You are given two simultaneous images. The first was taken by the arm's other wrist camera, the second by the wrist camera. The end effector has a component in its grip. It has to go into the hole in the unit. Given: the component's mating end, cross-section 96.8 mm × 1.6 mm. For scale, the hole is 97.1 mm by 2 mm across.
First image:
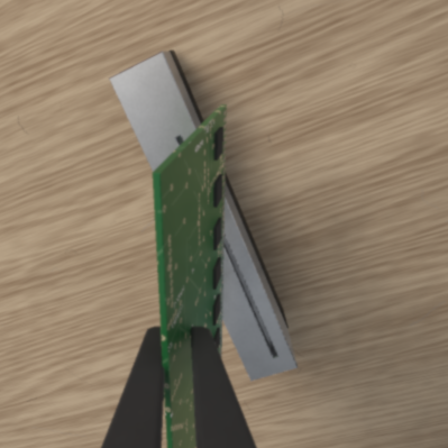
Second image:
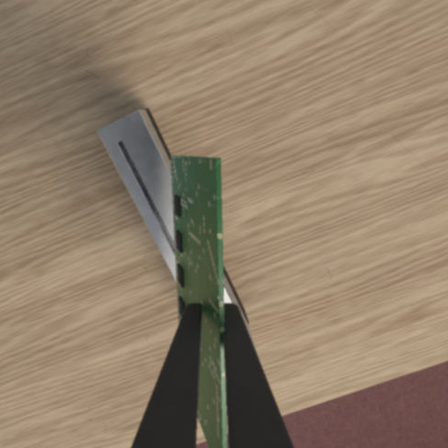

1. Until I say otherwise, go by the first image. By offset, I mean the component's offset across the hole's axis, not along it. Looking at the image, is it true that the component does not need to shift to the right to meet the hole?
No
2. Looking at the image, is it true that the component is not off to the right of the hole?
Yes
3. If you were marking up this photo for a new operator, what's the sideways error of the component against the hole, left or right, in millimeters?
Left, 2.9 mm
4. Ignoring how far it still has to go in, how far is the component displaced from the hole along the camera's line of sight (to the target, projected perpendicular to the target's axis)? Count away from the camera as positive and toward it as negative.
-9.1 mm
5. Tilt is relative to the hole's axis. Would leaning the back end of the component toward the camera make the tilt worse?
No
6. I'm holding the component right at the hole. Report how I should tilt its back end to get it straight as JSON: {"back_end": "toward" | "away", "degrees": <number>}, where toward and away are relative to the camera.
{"back_end": "toward", "degrees": 4}
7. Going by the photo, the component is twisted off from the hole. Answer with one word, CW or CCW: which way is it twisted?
CW
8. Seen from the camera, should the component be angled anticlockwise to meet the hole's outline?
Yes
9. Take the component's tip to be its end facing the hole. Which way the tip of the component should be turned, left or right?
It should be turned to the left.
